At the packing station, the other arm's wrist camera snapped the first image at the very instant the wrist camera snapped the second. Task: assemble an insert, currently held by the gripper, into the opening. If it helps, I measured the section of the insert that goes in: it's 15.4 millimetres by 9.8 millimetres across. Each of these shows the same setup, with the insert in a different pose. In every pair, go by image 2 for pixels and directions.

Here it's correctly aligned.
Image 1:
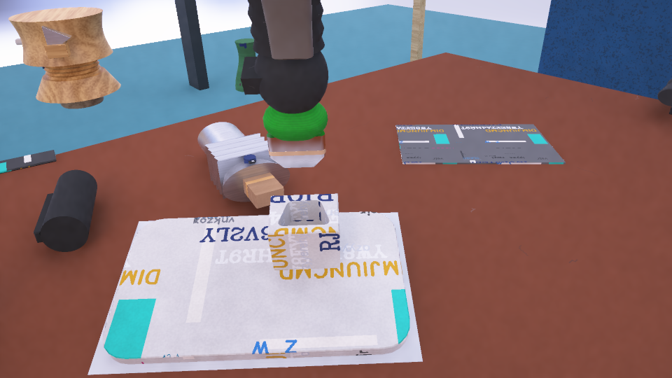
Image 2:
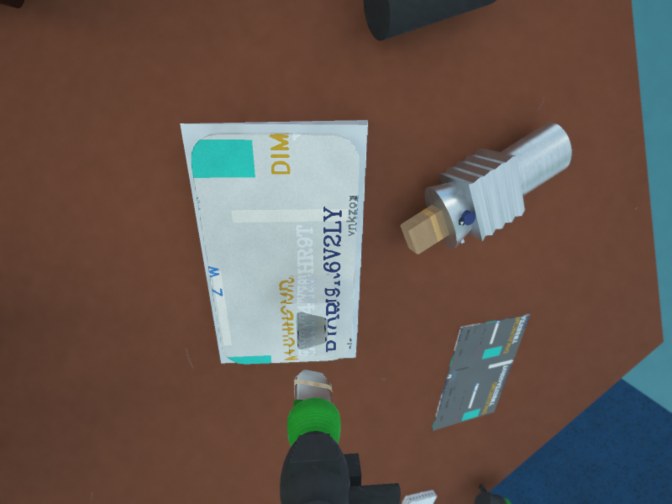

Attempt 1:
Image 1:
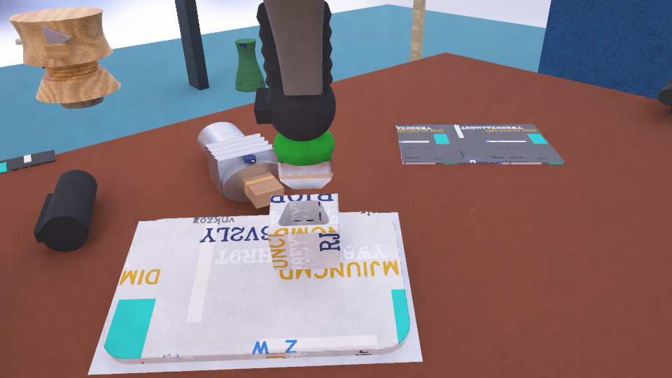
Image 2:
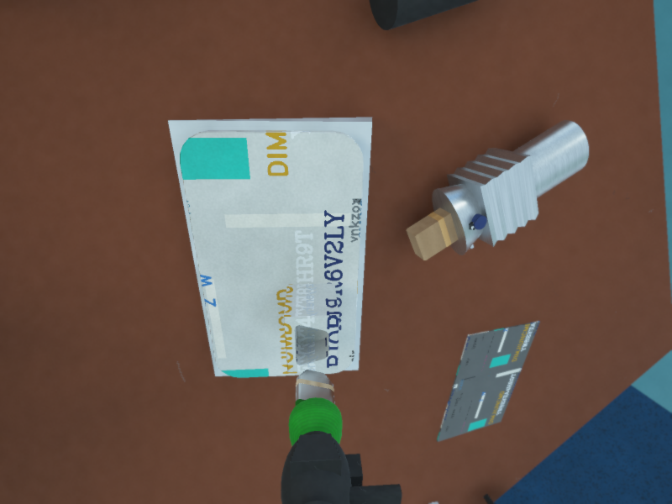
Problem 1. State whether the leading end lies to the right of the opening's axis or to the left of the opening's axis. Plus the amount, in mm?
right, 0.7 mm

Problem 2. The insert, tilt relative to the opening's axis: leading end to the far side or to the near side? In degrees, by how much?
0 deg

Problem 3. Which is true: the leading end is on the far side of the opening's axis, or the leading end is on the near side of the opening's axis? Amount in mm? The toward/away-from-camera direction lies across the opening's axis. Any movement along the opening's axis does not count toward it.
far side, 1.8 mm

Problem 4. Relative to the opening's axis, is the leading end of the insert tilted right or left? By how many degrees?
right, 1 deg

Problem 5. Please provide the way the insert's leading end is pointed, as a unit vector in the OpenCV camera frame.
[-0.06, -0.43, 0.90]

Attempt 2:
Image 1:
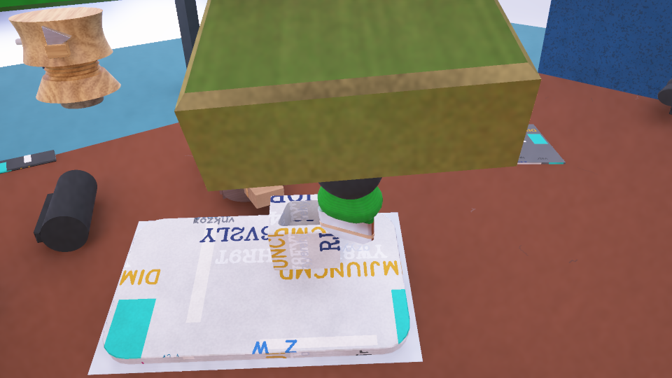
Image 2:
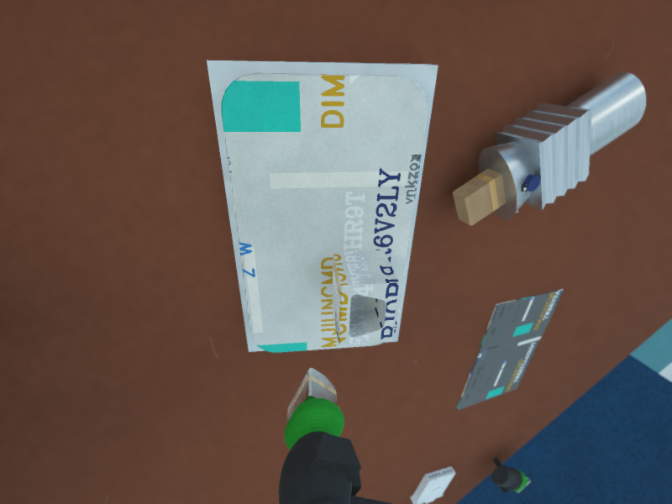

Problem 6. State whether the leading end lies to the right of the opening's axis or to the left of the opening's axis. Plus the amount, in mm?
left, 18.9 mm

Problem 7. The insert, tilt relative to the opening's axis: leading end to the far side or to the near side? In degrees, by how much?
far side, 4 deg

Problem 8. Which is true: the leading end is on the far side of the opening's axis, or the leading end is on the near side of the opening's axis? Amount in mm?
far side, 11.9 mm

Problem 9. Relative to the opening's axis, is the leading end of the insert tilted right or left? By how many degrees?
right, 2 deg

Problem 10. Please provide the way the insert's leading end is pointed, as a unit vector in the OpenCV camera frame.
[-0.07, -0.43, 0.90]

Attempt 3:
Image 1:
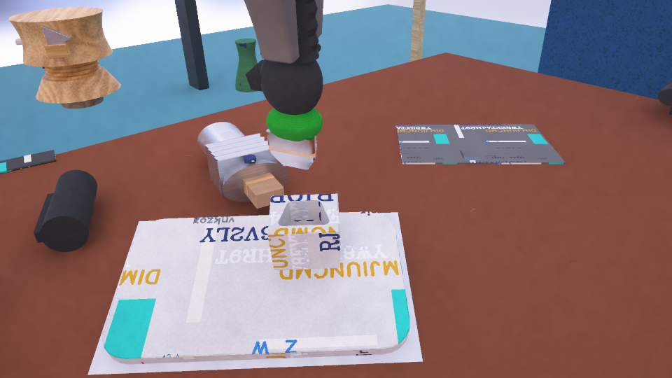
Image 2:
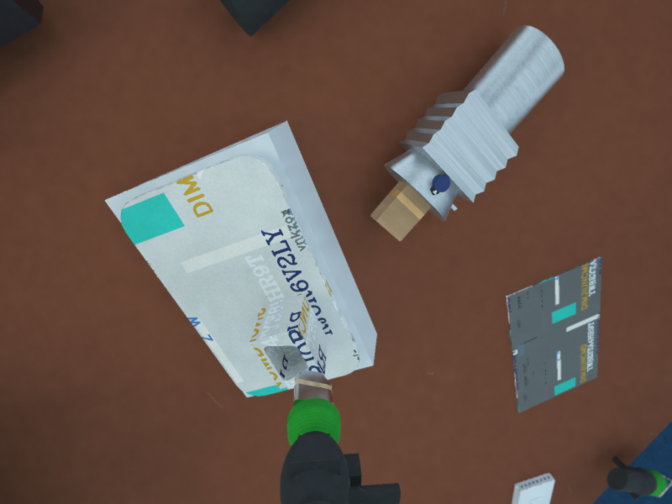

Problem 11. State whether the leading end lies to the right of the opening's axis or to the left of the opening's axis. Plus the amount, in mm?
right, 8.5 mm

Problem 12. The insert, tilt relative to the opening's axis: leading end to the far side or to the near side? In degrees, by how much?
far side, 3 deg

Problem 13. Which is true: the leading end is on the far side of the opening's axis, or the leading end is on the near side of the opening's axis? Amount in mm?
near side, 6.5 mm

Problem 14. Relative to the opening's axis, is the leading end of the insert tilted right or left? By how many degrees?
left, 5 deg

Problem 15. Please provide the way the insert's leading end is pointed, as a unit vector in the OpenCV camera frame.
[-0.07, -0.43, 0.90]

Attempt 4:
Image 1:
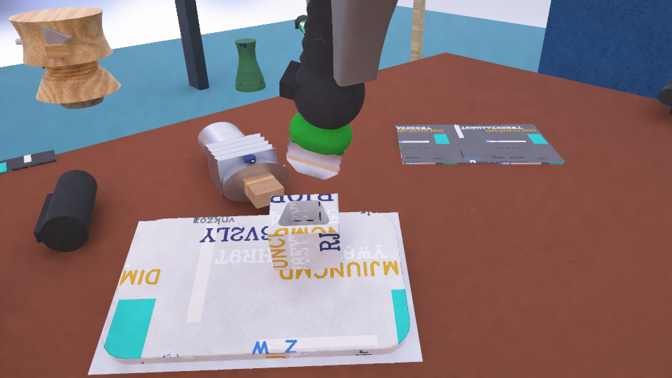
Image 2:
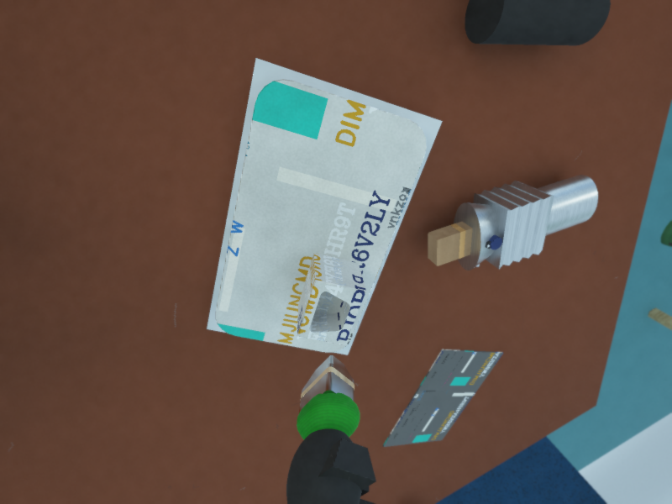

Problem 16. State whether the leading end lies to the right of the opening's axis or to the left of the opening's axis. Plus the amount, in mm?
left, 1.4 mm

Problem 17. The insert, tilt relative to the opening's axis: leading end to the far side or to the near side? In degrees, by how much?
near side, 8 deg

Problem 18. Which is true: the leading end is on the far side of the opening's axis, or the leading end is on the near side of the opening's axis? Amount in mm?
far side, 3.7 mm

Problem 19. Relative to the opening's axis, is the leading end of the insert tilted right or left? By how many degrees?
right, 7 deg

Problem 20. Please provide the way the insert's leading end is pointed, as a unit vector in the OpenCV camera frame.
[0.04, -0.57, 0.82]

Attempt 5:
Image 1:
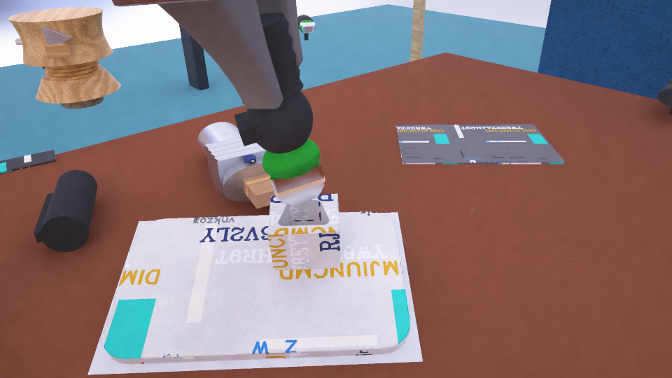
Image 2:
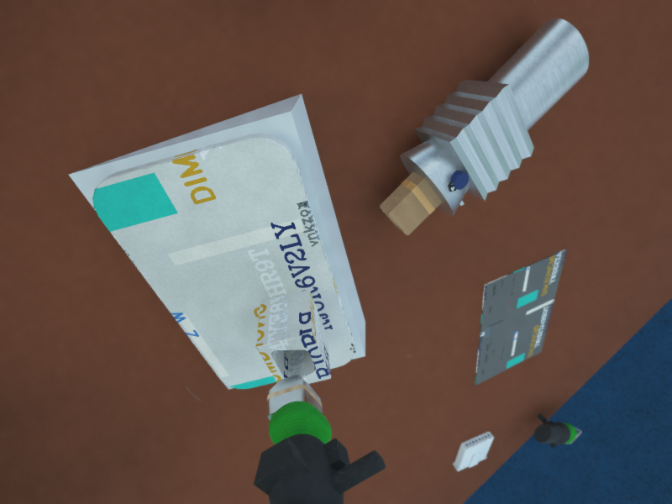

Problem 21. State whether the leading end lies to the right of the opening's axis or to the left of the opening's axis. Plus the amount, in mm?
right, 0.1 mm

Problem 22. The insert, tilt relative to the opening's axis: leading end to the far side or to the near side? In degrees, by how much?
far side, 10 deg

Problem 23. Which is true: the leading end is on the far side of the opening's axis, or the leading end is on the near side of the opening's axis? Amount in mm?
near side, 0.2 mm

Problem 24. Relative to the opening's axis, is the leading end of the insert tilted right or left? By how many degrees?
left, 4 deg

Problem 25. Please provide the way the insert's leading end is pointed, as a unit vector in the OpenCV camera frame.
[-0.18, -0.41, 0.90]
